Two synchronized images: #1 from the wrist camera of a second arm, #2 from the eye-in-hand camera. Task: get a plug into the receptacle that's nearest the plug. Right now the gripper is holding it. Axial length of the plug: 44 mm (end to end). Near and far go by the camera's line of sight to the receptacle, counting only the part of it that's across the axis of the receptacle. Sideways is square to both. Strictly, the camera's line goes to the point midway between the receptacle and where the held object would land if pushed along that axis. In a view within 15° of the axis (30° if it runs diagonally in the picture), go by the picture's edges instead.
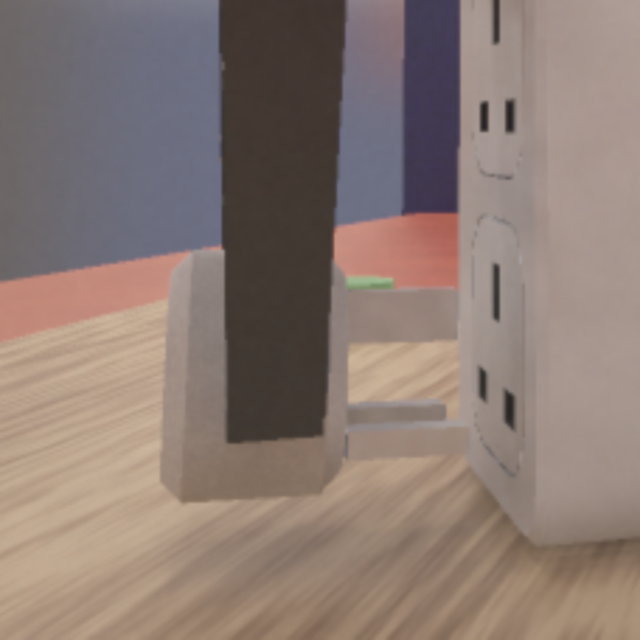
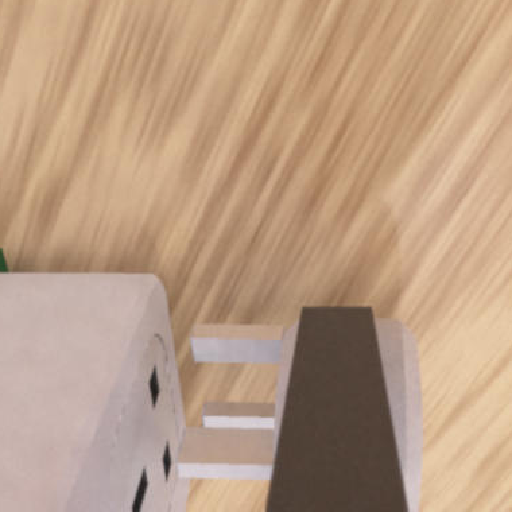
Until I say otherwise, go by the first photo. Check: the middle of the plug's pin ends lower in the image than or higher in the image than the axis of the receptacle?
lower
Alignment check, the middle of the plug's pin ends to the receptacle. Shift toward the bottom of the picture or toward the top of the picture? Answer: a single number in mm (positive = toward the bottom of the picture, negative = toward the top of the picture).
-3.5
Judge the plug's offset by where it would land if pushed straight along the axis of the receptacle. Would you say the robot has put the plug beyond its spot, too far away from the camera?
No
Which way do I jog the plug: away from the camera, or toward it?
away
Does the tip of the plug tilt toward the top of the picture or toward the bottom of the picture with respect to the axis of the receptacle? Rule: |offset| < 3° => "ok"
ok
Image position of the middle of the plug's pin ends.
(455, 362)
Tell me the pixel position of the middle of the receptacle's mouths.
(495, 337)
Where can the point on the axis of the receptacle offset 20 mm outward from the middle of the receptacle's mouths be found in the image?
(375, 344)
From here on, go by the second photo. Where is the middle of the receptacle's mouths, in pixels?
(149, 462)
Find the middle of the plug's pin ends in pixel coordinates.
(188, 419)
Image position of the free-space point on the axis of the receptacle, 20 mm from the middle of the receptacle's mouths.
(250, 463)
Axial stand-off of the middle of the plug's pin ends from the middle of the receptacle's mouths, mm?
8.4 mm
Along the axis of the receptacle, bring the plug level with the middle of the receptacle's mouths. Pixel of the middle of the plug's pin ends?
(145, 418)
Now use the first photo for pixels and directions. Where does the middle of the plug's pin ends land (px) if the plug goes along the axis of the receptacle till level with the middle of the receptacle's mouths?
(508, 359)
